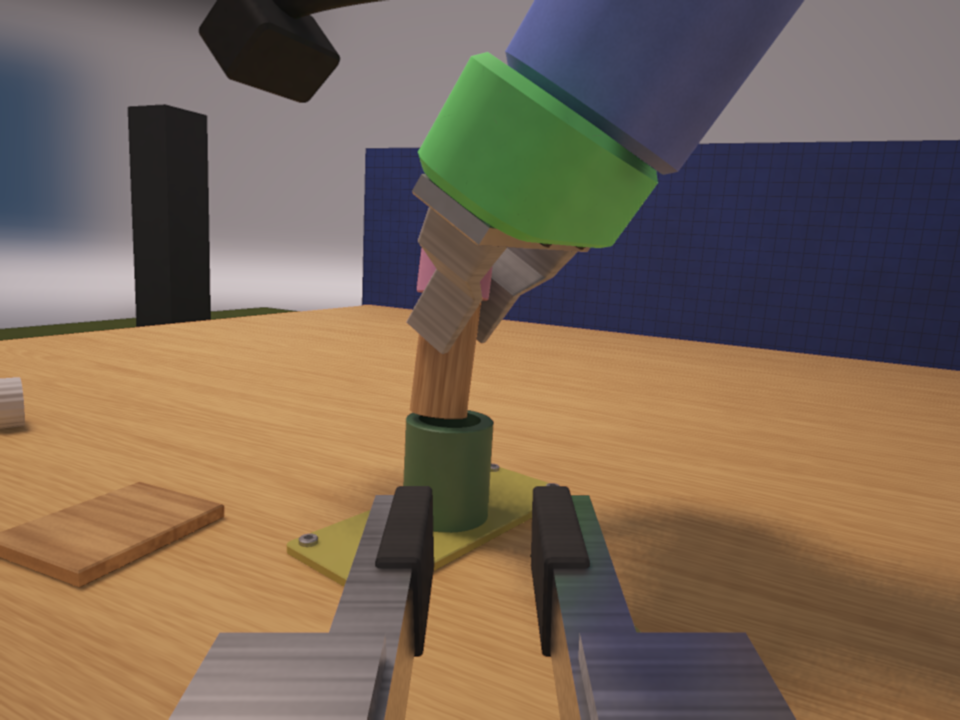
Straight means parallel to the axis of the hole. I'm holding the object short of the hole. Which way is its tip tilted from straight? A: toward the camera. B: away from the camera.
A
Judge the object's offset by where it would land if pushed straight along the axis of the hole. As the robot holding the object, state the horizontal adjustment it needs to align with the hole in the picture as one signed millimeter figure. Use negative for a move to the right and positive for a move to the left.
-4.2 mm
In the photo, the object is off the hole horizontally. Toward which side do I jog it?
The right side
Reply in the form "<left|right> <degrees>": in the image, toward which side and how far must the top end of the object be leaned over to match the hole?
left 4
